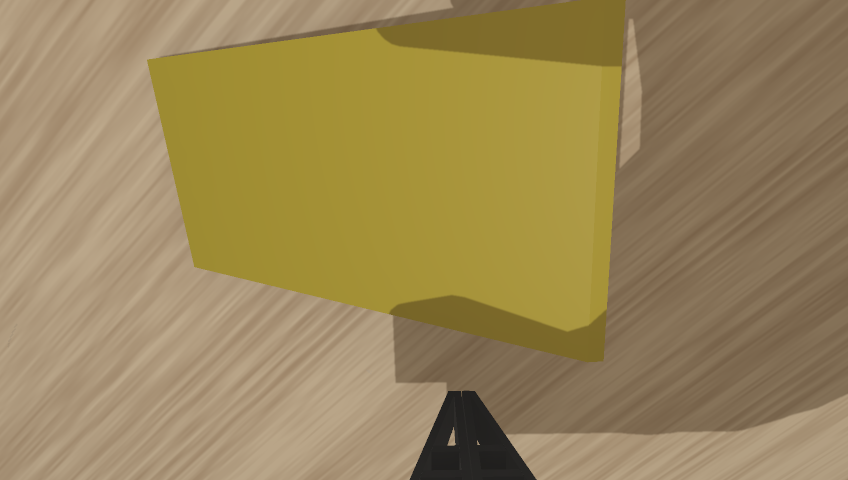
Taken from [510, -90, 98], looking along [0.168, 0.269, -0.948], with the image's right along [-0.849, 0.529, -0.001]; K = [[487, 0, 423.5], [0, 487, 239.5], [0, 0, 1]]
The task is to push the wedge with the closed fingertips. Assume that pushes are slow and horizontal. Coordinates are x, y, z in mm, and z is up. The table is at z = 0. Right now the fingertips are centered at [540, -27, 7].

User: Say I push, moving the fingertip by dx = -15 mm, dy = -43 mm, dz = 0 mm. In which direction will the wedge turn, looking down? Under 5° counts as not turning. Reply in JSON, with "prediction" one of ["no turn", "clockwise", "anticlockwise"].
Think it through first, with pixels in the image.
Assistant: The push goes from [461, 406] to [417, 214].
In the image, it goes mostly up.
The center of mass is at [400, 167]. Projected to the push's height, it's at [402, 159].
The push's line passes through the center of mass.
Pushing up, through the center of mass, slides it with almost no turn.
Answer: {"prediction": "no turn"}
